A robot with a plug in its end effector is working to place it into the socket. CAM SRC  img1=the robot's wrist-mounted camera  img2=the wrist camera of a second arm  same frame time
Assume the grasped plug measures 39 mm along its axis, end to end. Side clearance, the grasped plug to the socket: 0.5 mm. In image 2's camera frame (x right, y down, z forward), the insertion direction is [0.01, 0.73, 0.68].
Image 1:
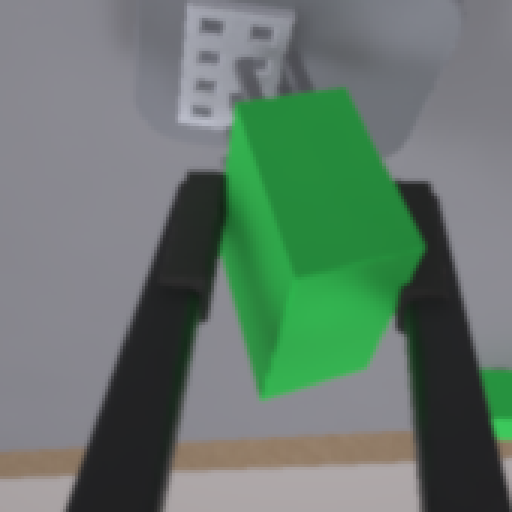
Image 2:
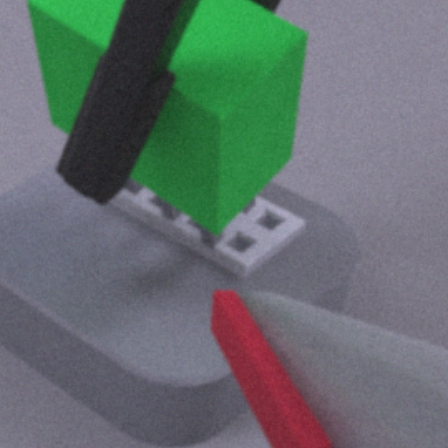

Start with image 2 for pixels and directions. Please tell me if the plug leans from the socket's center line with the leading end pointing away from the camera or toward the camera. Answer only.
away
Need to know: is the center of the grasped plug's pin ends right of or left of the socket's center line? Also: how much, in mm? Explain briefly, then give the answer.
Leading end at (169, 183), socket at (195, 198)
Gap along the axis ≈ 4.7 mm
Pushed straight in, it lands at (166, 206)
Its miss has a component of 27.2 px left
Scale that way ≈ 6.08 px/mm
Offset = 27.2 / 6.08 = 4.5 mm
Answer: left, 4.5 mm
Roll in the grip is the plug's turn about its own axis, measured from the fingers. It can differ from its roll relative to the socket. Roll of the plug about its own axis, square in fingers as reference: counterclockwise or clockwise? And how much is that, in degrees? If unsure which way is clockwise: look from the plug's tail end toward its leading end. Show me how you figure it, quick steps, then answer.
Across its leading end, its midline runs from (108, 143) to (234, 226)
Square in the fingers, that would run from (101, 150) to (241, 218)
So it's rolled about 8° clockwise
Answer: clockwise, 8°
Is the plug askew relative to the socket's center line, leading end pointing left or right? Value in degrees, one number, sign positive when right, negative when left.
5
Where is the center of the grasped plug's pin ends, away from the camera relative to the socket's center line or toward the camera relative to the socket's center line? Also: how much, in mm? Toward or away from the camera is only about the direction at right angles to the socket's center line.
toward, 3.1 mm
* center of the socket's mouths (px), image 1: (231, 77)
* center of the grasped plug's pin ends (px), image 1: (256, 111)
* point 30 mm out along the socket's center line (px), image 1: (206, 245)
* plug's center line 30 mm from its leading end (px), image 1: (314, 269)
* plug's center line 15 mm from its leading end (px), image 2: (166, 127)
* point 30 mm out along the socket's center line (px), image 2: (218, 34)
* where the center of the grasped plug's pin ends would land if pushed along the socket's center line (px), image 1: (259, 88)
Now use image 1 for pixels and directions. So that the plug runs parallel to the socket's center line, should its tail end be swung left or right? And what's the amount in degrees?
left, 20°
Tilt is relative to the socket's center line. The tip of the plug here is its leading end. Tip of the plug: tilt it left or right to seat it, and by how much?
Right by 20°
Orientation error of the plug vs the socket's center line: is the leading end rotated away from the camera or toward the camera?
away
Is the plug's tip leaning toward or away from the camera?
It's leaning away from the camera.
